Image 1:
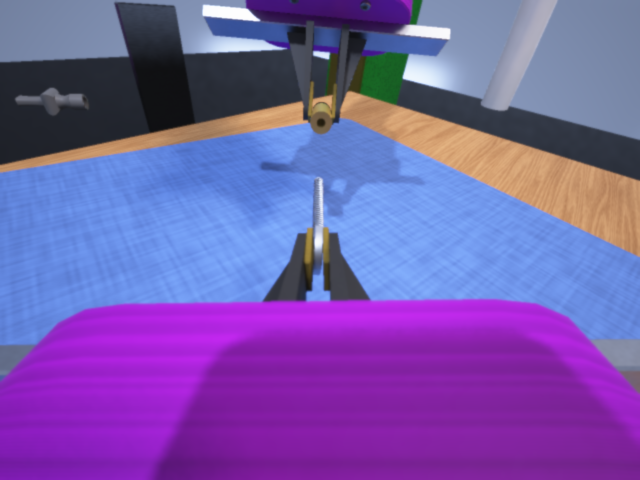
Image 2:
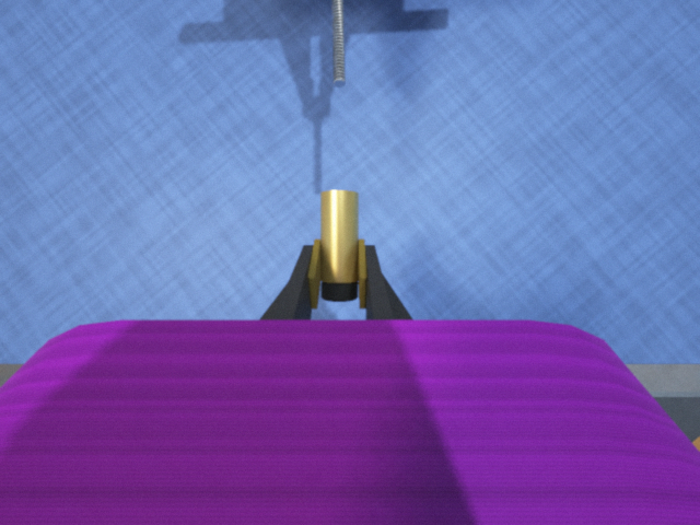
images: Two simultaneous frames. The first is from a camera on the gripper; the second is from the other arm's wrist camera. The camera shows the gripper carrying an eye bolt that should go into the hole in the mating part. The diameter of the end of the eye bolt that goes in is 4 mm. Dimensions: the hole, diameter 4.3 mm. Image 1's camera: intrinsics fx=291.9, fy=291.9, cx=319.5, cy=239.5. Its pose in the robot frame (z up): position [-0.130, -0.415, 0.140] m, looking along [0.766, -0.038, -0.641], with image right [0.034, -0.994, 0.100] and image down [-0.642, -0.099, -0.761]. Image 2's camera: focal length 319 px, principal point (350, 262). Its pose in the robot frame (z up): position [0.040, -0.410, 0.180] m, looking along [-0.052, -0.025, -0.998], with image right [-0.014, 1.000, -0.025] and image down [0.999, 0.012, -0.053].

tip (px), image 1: (318, 181)
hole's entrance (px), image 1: (321, 123)
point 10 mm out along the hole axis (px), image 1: (320, 127)
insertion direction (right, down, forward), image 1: [0.01, -0.55, 0.83]
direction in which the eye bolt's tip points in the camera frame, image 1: [0.00, -0.71, 0.71]
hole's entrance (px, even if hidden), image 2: (339, 193)
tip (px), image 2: (339, 83)
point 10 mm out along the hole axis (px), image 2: (339, 156)
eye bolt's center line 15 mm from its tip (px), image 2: (338, 41)
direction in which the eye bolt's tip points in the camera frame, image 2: [0.02, 0.99, -0.14]
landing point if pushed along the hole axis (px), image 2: (339, 200)
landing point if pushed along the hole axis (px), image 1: (319, 153)

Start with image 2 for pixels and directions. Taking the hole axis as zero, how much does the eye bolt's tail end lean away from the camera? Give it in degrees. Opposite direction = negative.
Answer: 11.6

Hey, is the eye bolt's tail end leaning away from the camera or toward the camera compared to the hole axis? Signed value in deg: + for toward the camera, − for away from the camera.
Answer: -11.6

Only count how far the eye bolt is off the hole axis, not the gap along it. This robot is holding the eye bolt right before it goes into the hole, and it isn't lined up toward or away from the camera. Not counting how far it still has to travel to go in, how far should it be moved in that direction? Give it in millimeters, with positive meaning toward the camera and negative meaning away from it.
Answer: +15.1 mm

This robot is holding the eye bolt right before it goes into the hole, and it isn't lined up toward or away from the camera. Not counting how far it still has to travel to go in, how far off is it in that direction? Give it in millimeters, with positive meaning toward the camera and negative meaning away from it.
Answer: -15.1 mm

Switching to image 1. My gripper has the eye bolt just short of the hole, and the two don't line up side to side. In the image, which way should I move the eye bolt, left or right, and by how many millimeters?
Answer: Right, 0.7 mm

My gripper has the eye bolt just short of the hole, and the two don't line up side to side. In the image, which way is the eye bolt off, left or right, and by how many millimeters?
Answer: Left, 0.7 mm
